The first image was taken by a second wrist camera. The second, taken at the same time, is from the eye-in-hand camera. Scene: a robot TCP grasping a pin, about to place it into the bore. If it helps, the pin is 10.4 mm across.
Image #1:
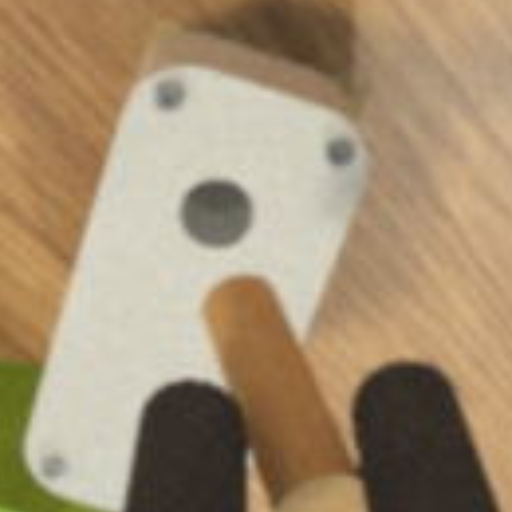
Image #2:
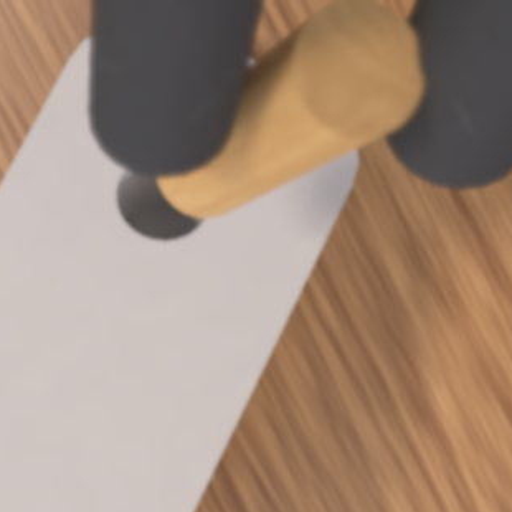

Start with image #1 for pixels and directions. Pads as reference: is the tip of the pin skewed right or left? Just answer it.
left

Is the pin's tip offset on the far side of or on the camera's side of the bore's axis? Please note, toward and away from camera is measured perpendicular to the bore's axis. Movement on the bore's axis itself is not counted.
far side

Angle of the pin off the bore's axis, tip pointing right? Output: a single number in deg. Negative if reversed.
-14.4

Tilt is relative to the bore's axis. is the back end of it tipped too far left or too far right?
right

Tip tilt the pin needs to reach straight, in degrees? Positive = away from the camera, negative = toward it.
+11.0°

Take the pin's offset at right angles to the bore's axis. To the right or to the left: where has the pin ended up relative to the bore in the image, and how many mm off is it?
To the right, 3.6 mm

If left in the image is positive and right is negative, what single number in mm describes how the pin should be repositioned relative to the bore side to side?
+3.6 mm
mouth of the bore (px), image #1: (217, 214)
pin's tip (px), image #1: (239, 306)
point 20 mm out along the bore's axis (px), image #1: (213, 269)
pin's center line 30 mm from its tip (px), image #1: (304, 465)
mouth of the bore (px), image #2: (163, 195)
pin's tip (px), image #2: (204, 166)
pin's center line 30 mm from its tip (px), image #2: (323, 91)
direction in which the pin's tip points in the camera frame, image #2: [-0.20, 0.00, 0.98]
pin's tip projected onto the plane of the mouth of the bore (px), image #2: (187, 241)
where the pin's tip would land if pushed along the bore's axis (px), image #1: (240, 246)

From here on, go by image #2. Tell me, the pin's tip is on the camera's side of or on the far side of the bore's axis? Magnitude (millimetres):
camera's side, 5.0 mm

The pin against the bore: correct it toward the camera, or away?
away
